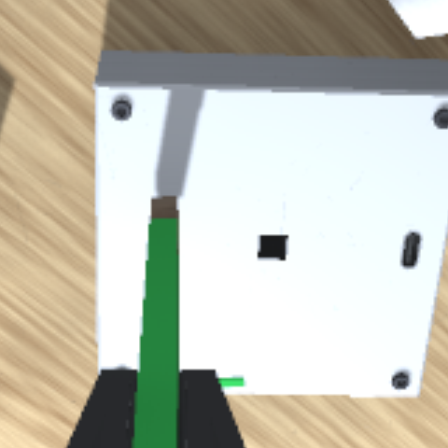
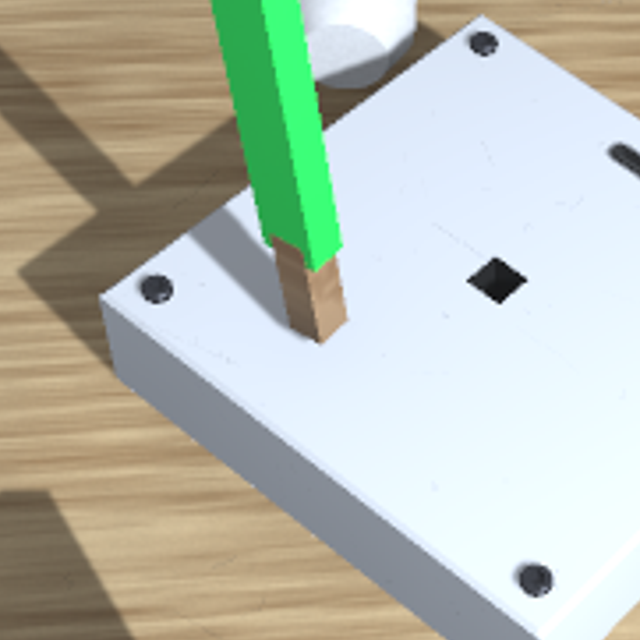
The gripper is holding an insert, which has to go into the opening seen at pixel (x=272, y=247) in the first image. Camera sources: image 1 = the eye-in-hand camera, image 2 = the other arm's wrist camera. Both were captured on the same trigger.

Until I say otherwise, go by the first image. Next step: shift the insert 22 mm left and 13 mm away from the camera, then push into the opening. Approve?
Not yet. That move goes the wrong way. Tilt the insert's rear end 6.5 degrees away from the camera, pivoting on its tip. Roll it 3.9 degrees clockwise, as seen from its rear end. Shift the insert 22 mm right and 13 mm away from the camera. Then guide it straight in.
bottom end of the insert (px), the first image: (165, 208)
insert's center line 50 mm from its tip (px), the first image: (160, 332)
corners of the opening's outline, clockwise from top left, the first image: (259, 234), (288, 235), (285, 259), (257, 259)
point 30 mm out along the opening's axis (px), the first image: (287, 332)
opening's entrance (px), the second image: (497, 280)
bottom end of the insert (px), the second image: (319, 325)
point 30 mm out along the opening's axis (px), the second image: (503, 130)
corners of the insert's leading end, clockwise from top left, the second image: (290, 328), (317, 303), (348, 321), (321, 346)
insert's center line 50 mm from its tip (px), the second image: (260, 31)
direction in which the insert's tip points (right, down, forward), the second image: [-0.01, 0.63, 0.78]
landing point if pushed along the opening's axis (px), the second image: (320, 336)
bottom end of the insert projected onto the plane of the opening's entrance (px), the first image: (165, 202)
